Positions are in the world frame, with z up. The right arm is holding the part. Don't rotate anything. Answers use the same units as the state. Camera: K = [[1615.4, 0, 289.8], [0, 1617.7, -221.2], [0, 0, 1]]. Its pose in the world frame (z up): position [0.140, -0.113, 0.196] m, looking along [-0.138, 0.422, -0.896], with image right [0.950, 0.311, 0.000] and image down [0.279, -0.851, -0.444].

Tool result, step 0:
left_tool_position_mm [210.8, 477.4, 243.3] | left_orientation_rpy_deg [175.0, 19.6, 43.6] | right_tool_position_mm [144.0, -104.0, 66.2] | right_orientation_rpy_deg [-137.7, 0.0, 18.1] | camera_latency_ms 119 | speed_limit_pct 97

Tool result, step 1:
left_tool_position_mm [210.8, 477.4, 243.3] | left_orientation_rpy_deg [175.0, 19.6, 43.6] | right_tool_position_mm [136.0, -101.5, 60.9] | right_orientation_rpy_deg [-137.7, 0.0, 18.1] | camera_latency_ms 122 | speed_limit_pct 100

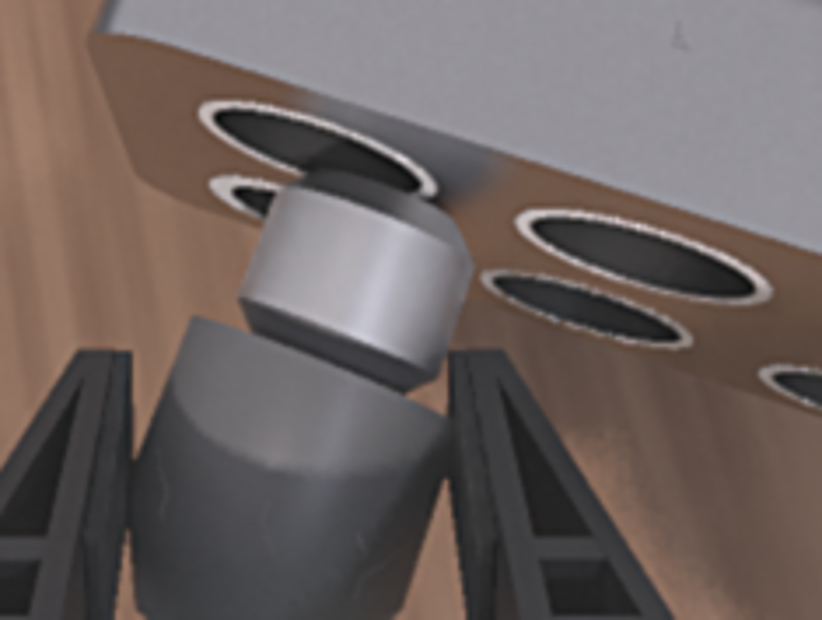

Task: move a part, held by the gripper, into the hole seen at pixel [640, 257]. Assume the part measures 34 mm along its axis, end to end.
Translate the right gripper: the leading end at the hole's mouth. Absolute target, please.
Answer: [155.8, -100.9, 65.9]

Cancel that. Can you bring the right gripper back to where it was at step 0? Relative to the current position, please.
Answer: [8.0, -2.5, 5.3]
